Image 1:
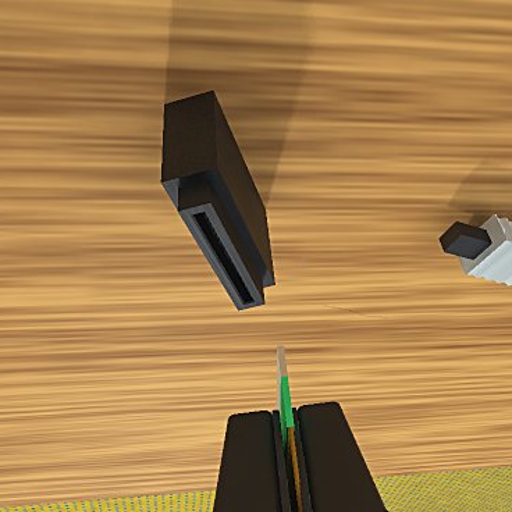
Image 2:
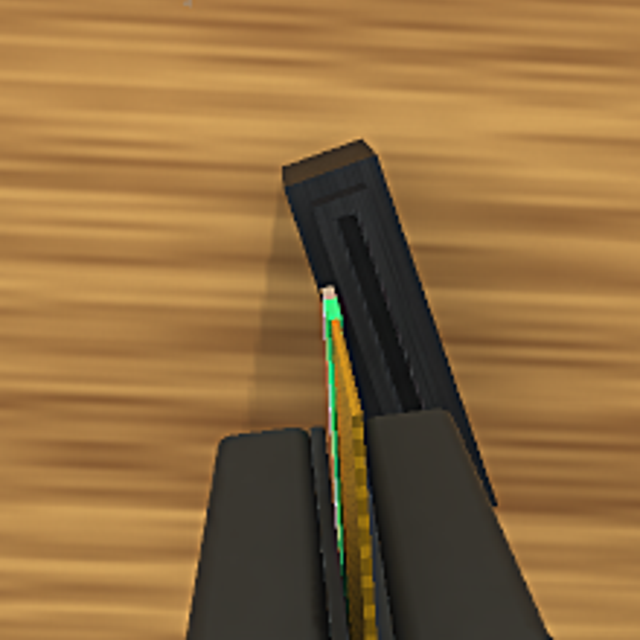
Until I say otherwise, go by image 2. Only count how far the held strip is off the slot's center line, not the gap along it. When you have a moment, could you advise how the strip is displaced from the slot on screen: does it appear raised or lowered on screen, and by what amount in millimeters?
Lowered, 2 mm
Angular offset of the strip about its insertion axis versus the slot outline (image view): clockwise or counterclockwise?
clockwise
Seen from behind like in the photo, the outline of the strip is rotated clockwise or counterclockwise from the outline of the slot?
clockwise
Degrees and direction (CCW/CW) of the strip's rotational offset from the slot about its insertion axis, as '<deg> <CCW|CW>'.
15 CW
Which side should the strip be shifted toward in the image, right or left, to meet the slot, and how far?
Right, 6 mm
